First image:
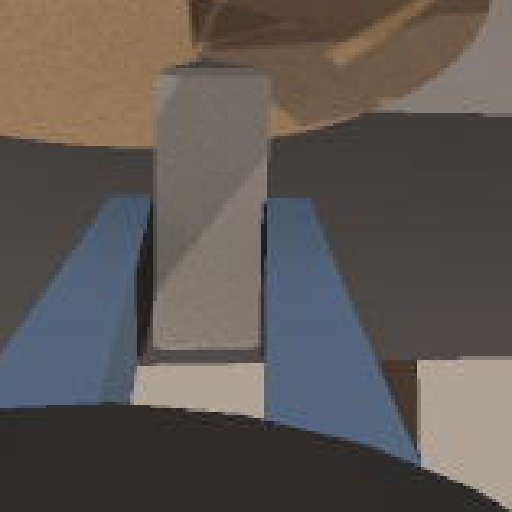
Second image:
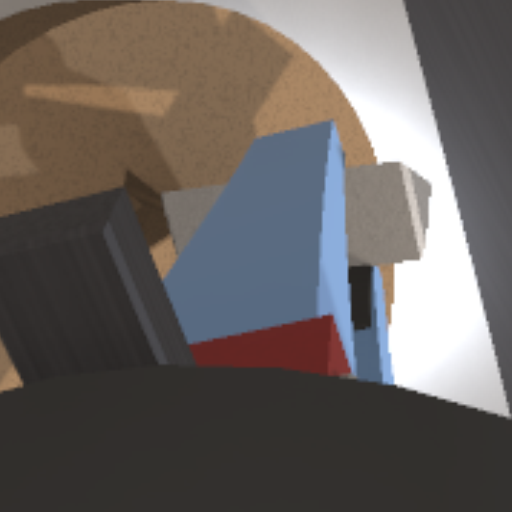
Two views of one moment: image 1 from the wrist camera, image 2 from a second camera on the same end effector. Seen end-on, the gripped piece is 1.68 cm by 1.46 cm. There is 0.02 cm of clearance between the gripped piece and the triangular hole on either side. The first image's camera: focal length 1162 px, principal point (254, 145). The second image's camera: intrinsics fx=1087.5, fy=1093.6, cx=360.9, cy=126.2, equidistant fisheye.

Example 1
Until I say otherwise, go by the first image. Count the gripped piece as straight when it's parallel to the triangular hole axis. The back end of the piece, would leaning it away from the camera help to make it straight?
No

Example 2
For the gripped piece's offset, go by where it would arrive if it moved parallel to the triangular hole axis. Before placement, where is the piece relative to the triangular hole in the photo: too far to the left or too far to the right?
It's too far to the left.

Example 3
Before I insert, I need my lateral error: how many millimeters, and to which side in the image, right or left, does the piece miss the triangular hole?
2.1 mm, left

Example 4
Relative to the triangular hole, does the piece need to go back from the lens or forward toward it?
Forward toward the lens, 2.5 mm.

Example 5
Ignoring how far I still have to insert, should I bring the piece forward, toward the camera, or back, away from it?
I should bring it forward.
